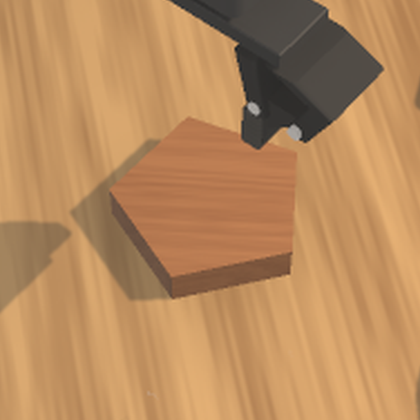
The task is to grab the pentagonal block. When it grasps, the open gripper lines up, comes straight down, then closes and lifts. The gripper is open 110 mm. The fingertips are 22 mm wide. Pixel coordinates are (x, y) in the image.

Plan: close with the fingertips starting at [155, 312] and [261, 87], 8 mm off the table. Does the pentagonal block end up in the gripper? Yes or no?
Yes
